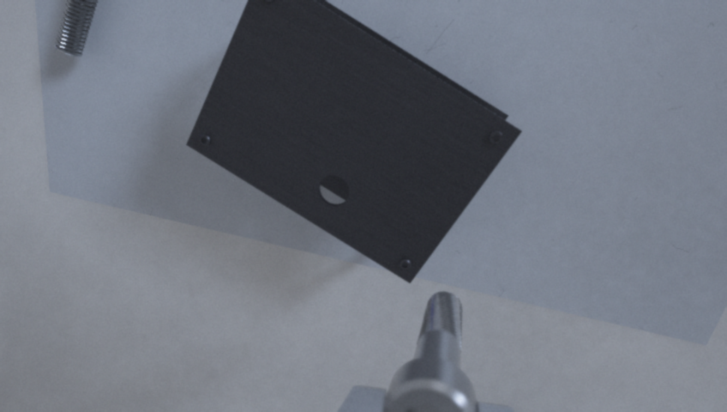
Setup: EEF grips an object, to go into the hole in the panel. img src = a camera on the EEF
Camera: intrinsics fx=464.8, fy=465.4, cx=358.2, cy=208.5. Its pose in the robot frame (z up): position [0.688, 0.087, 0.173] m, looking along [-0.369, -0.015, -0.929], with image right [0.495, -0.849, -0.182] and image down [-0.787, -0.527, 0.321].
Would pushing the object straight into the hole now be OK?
No. Swing the object's back end 6° right and 10° farther from the camera, pivoting on its tip. Move the object 43.1 mm left and 12.3 mm closer to the camera. Then slide it straight in.
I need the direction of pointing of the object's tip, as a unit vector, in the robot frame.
[-0.14, -0.14, -0.98]
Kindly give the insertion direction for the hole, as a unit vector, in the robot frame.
[0.00, 0.00, -1.00]
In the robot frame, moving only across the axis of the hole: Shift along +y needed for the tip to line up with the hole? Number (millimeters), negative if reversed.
+44.8
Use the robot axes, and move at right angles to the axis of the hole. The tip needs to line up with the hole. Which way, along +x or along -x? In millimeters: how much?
1.3 mm +x
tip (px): (444, 307)
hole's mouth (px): (333, 190)
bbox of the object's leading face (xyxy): [427, 290, 462, 323]
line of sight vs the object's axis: 19°
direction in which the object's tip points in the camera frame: [0.23, -0.13, 0.97]
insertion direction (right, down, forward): [0.18, -0.32, 0.93]
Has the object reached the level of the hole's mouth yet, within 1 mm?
no
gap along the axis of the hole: 27.8 mm
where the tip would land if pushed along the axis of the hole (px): (445, 264)
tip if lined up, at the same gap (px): (310, 219)
